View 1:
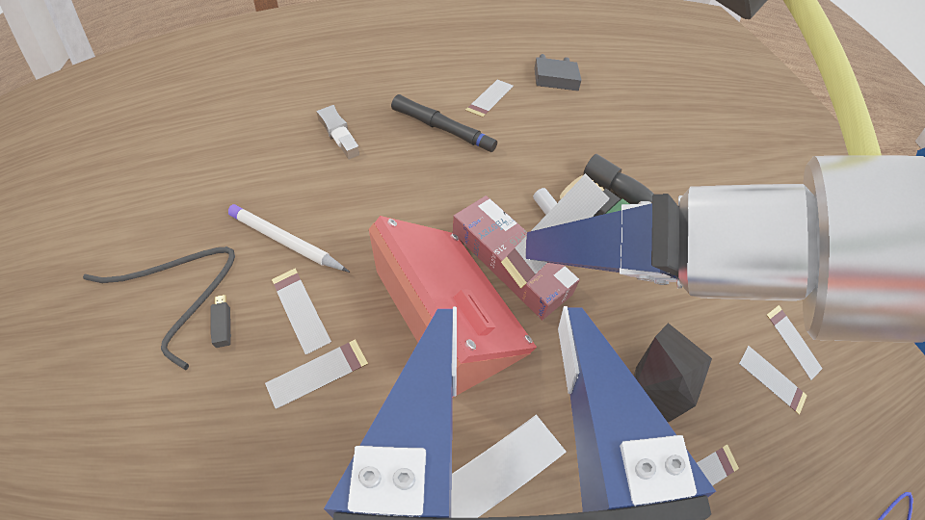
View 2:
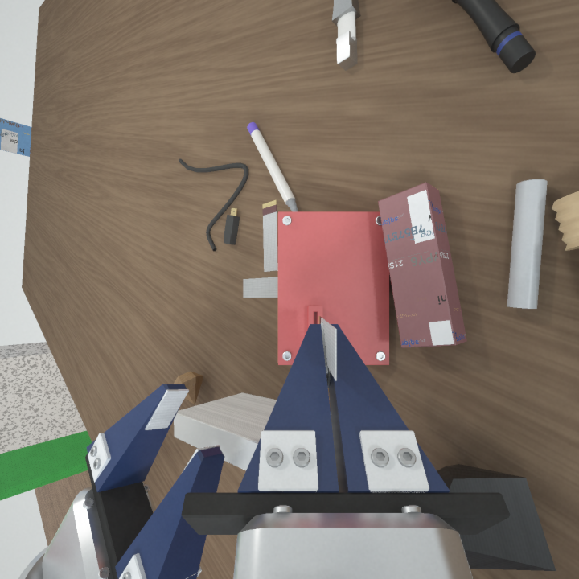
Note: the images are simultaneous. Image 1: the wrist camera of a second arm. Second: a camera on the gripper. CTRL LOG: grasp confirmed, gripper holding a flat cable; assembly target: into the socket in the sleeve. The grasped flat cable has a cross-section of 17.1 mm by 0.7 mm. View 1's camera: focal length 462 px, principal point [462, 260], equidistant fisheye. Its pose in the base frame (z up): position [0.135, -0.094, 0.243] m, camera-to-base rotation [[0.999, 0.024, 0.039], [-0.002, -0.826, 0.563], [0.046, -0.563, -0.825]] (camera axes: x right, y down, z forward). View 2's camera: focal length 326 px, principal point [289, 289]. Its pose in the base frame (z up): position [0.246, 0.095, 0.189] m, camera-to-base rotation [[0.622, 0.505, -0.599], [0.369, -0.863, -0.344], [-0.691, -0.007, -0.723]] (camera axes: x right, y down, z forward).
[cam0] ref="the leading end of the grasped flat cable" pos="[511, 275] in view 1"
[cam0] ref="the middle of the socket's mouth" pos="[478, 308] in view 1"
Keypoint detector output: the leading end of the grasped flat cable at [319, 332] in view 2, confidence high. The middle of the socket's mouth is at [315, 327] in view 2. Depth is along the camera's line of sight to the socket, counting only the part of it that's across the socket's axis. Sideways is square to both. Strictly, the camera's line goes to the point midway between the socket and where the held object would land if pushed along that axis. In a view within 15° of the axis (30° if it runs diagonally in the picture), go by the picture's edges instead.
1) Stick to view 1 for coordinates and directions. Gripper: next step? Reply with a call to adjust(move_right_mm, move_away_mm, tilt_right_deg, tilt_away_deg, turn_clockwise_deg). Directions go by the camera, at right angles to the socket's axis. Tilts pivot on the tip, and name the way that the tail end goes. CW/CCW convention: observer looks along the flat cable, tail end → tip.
adjust(0.0, 0.0, 0, 0, 0)
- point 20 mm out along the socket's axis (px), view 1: [504, 281]
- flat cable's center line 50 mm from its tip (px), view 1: [583, 200]
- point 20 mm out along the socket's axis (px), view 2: [318, 331]
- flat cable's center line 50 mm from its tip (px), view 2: [332, 349]
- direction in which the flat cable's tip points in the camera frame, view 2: [0.00, 0.01, 1.00]
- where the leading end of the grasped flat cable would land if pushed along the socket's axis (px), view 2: [315, 327]
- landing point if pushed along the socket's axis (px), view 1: [478, 308]
